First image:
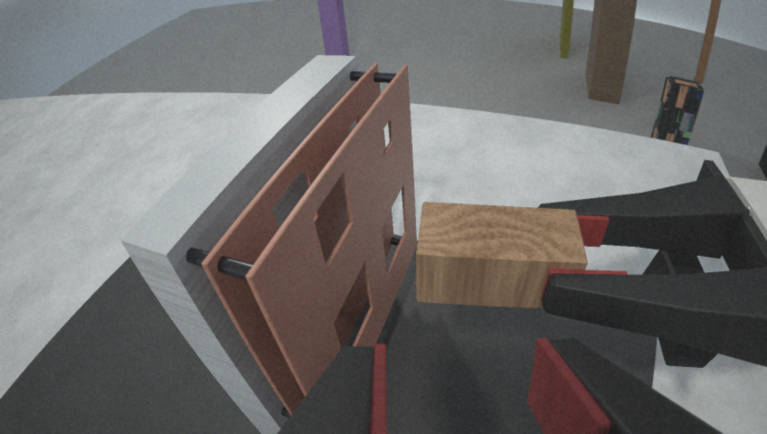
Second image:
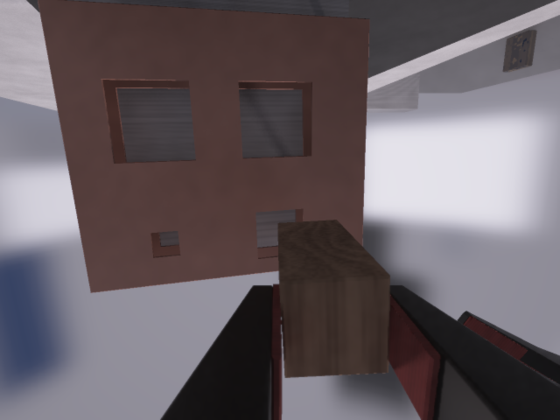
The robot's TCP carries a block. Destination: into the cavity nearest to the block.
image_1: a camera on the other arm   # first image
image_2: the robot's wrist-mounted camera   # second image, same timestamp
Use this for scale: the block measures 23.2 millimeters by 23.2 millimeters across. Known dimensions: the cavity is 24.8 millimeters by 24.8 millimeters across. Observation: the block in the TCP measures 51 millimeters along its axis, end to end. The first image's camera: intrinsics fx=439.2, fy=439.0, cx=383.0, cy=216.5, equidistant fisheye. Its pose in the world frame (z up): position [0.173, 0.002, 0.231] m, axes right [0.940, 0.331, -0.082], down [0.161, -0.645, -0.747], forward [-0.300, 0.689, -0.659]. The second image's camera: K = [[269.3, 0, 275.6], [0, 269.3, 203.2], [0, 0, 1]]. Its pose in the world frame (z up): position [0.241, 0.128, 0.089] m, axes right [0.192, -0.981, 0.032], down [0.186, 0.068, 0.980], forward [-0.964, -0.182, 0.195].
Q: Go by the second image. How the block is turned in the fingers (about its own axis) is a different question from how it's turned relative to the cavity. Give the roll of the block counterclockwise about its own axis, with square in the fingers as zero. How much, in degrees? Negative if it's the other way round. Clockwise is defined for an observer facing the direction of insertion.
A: 3.3
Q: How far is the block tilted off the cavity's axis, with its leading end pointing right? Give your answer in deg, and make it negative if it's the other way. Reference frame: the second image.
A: 11.1
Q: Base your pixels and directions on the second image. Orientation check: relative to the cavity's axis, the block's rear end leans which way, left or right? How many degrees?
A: 11.1° left
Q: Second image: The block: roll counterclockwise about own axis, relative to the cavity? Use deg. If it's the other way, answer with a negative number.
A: 1.3
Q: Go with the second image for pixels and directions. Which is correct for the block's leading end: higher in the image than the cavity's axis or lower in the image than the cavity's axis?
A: higher
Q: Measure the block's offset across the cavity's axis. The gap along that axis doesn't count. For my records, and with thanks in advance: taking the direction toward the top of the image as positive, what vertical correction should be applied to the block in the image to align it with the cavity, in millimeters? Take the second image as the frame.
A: -3.1 mm
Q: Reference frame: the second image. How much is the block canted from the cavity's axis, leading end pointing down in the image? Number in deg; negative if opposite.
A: 1.0
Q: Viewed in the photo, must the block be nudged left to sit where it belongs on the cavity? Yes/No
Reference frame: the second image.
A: Yes
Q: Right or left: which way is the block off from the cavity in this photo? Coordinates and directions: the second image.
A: It's off to the right.
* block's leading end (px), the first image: (419, 251)
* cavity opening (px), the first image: (335, 220)
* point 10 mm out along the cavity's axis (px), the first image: (361, 224)
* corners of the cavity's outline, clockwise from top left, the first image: (344, 171), (353, 223), (326, 269), (313, 216)
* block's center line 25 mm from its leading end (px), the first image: (496, 256)
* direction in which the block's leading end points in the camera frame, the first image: [-0.99, -0.05, 0.15]
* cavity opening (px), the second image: (280, 233)
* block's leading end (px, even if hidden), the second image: (308, 249)
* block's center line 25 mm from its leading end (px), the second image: (317, 276)
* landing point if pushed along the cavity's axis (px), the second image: (289, 227)
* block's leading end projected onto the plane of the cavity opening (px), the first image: (331, 234)
